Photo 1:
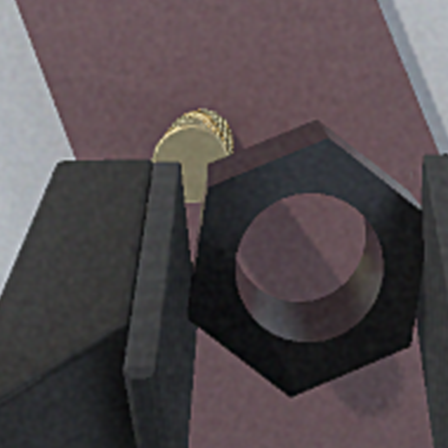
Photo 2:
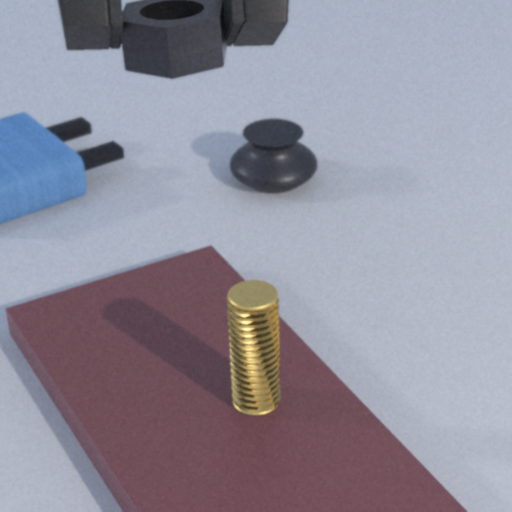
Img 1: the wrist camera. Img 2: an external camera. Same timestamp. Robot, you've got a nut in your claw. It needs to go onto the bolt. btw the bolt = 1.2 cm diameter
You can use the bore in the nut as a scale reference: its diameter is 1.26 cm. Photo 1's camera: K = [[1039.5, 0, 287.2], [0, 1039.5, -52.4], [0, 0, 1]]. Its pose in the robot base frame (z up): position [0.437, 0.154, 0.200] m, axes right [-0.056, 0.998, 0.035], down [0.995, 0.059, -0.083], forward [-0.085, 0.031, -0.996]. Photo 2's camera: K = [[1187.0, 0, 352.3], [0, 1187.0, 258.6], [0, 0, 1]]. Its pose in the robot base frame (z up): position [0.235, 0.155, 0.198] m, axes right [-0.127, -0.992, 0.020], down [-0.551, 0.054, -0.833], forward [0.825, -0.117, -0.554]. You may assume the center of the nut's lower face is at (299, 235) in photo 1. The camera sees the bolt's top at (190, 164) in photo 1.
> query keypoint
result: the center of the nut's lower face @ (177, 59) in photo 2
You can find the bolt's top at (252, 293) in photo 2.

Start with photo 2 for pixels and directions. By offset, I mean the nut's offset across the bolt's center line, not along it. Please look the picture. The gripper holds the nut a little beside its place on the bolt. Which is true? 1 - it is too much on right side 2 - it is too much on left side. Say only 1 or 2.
2

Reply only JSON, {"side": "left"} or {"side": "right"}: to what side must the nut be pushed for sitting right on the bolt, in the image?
{"side": "right"}

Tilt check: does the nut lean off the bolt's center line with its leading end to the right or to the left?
right

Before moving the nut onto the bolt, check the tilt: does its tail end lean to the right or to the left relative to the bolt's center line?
left

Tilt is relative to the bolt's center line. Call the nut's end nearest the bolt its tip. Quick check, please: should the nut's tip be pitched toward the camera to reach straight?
No

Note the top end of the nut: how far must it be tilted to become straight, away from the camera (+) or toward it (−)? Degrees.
-4°

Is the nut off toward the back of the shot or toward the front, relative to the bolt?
Toward the front

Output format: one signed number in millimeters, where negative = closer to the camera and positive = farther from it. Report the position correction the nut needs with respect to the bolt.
1.4
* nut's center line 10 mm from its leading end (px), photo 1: (309, 266)
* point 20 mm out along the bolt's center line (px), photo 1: (182, 183)
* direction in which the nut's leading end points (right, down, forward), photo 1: [-0.07, 0.01, 1.00]
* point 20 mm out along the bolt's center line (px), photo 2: (250, 218)
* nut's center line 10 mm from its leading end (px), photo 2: (171, 10)
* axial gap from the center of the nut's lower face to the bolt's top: 58.8 mm
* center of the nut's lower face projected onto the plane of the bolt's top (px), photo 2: (193, 300)
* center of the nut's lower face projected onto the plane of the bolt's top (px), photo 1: (281, 160)
